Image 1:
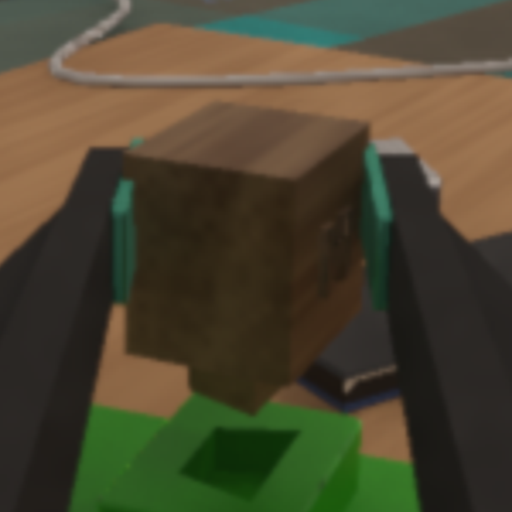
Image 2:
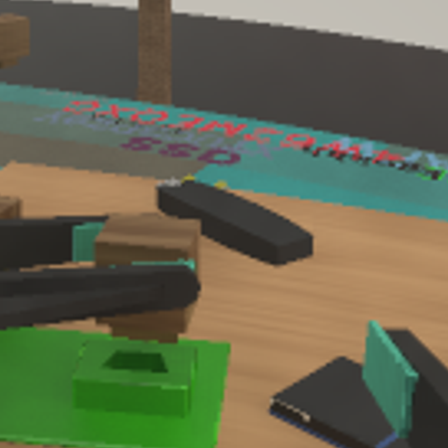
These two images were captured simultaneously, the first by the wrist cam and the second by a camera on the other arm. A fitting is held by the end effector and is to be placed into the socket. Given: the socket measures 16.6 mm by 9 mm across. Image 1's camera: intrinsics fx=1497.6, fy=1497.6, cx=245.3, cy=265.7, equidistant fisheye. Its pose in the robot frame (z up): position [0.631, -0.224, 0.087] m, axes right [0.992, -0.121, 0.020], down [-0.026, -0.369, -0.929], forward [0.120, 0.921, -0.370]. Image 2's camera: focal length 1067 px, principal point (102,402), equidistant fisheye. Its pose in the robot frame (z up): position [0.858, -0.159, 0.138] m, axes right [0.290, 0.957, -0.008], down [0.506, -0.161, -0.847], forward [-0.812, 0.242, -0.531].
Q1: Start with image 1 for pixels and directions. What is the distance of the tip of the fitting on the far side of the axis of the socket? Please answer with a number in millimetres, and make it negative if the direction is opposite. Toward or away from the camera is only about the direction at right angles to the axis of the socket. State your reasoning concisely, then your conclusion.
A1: Image 1: tip at (246,379), socket at (236,457)
Image 2: tip at (147,333), socket at (136,361)
Let g be the gap along the axis, d the offset away from image 1's camera, and s the offset to the right in image 1
s ≈ 0.8 mm
In image 1 it looks 8.1 mm out along the axis: 0.87 g + 0.48 d = 8.1
In image 2 it looks 2.5 mm across the axis (right is positive): 0.98 d + 0.2 s = 2.5
Solving: g = 8.0 mm, d = 2.4 mm
=> 2.4
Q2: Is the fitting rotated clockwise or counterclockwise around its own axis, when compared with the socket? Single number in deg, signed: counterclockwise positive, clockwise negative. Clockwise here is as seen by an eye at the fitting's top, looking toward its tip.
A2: -4
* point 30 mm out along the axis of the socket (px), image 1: (242,186)
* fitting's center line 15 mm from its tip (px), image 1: (249,245)
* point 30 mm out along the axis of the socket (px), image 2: (137,247)
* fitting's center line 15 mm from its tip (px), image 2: (148,275)
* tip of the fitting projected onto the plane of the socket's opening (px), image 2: (146,362)
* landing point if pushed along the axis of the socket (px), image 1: (244,446)
